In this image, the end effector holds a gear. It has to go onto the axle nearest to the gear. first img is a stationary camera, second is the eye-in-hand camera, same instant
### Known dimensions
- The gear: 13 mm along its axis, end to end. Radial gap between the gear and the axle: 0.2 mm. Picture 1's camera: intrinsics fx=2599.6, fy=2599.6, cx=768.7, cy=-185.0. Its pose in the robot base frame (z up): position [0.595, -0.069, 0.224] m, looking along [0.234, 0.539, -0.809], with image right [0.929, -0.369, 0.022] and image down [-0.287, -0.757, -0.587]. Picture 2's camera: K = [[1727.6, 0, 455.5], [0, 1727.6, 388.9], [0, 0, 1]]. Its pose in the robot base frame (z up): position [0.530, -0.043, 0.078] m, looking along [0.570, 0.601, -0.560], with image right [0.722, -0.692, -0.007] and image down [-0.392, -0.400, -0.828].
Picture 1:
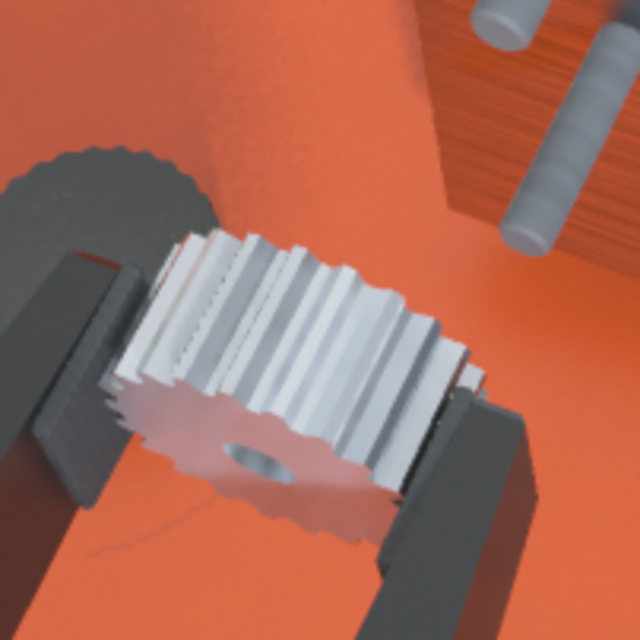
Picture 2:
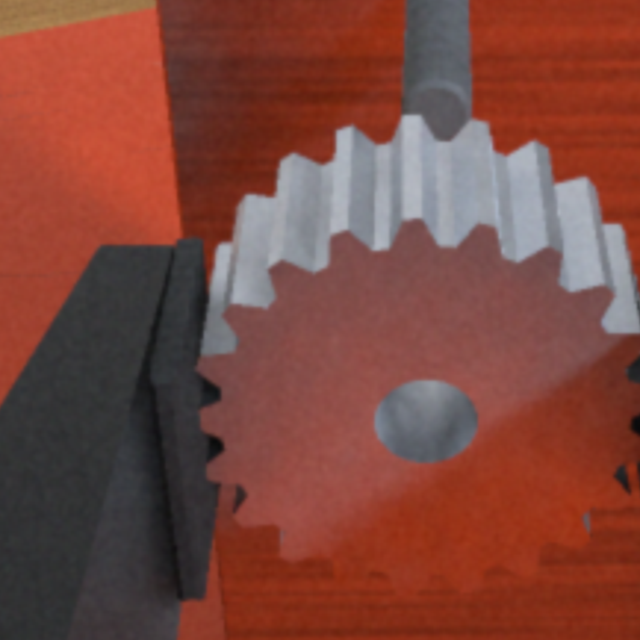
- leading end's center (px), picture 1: (330, 323)
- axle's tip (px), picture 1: (496, 34)
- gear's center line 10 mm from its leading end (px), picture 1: (278, 427)
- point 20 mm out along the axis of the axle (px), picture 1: (401, 212)
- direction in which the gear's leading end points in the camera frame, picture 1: [0.35, -0.77, 0.53]
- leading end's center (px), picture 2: (424, 307)
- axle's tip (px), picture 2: (436, 114)
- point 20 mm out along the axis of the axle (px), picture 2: (436, 227)
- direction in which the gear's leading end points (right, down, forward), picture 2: [-0.02, -0.58, 0.81]
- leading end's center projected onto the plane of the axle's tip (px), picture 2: (427, 112)
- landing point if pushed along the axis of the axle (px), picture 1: (488, 30)
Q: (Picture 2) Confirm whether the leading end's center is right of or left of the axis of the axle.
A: left
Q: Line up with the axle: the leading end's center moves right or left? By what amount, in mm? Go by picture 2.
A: right, 0.8 mm
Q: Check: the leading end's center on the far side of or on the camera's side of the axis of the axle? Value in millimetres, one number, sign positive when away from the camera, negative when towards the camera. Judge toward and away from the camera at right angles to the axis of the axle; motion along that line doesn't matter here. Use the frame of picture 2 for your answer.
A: -0.2
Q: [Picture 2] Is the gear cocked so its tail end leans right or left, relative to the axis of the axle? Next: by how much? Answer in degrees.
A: right, 1 degree
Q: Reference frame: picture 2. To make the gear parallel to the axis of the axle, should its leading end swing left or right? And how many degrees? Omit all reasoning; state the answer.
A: right, 1 degree
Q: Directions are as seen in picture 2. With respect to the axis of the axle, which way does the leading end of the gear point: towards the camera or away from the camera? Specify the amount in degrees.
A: towards, 2 degrees
